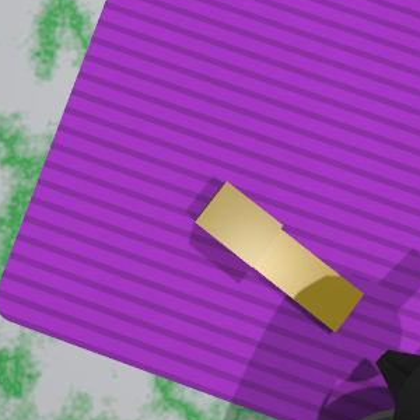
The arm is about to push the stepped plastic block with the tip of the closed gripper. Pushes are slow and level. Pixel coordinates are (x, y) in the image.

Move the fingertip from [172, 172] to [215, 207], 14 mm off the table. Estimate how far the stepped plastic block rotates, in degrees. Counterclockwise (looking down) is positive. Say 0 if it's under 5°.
0
